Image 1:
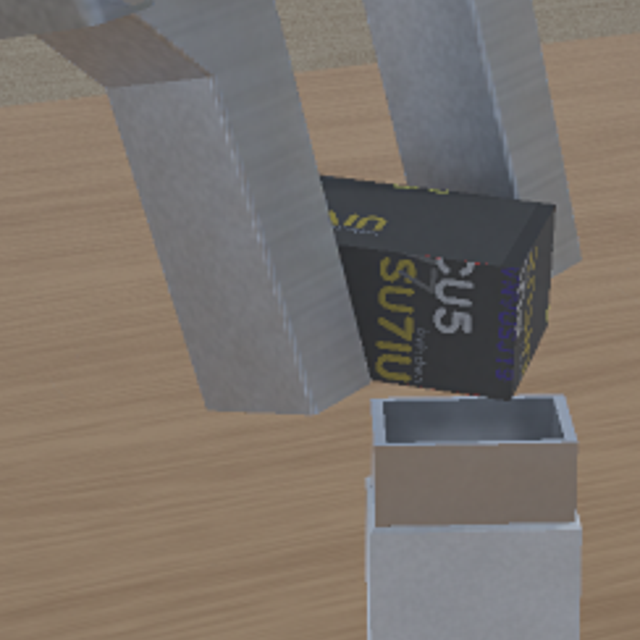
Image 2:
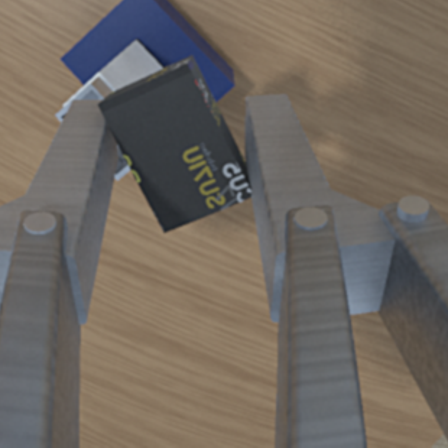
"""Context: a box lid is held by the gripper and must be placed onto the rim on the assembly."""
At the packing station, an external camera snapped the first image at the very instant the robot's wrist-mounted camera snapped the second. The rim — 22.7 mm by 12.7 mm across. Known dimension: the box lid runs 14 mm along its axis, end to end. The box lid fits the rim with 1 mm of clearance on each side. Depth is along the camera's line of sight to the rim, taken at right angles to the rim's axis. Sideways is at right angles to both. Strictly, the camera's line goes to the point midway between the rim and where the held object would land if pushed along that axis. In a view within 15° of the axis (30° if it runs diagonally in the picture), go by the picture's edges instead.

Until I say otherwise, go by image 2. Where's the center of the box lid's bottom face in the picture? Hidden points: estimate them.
(182, 134)
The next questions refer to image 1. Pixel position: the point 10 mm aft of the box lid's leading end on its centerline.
(395, 254)
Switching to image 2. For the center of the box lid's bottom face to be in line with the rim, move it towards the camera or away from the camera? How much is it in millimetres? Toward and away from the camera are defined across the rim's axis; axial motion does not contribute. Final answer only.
away, 13.7 mm
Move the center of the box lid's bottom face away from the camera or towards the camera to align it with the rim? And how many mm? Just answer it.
away, 13.7 mm
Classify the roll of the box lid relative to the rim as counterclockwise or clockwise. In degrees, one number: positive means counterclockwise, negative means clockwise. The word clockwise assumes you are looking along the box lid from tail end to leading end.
-17
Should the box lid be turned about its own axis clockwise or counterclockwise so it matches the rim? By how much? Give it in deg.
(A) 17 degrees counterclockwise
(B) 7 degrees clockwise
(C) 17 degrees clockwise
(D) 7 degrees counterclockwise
A
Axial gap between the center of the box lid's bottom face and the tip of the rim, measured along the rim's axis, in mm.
17.6 mm
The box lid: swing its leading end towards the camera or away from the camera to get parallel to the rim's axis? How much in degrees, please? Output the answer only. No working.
towards, 2 degrees
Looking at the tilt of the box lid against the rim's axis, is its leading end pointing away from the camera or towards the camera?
away
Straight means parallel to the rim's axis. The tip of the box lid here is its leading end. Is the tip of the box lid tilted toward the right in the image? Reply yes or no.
yes
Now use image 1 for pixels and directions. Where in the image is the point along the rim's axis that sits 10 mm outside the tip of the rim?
(472, 338)
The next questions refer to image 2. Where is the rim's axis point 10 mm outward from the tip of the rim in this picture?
(95, 144)
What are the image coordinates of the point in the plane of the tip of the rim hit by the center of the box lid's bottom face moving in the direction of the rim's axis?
(186, 113)
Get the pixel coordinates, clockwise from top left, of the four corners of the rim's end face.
(54, 115), (90, 83), (154, 149), (117, 180)
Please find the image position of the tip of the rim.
(103, 133)
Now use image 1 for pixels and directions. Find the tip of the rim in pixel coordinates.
(471, 419)
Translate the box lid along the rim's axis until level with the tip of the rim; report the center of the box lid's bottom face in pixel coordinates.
(392, 497)
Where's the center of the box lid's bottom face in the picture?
(391, 344)
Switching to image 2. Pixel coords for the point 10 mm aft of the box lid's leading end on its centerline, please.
(177, 146)
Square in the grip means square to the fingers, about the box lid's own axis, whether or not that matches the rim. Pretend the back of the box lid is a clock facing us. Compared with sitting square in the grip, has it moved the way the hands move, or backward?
It has moved backward, 24°.
